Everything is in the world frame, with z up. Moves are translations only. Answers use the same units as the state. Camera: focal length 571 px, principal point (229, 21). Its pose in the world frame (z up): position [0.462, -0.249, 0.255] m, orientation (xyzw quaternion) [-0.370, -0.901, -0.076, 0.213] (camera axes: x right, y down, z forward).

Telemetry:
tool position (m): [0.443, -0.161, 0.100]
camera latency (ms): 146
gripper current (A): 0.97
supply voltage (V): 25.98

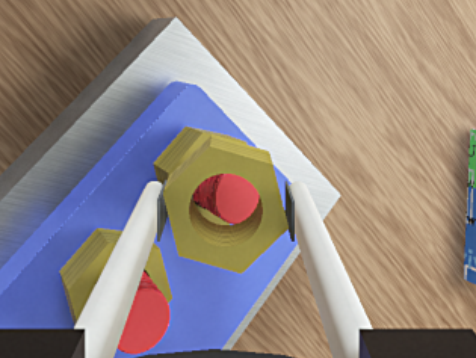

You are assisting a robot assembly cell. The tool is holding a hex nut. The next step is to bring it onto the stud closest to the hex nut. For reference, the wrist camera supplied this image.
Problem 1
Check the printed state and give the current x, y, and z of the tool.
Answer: [0.443, -0.161, 0.100]

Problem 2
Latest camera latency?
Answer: 146 ms

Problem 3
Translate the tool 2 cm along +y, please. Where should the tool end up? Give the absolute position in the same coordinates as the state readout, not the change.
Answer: [0.443, -0.141, 0.100]

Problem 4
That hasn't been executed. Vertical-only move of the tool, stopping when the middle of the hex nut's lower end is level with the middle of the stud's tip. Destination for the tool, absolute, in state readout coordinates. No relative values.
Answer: [0.443, -0.161, 0.092]
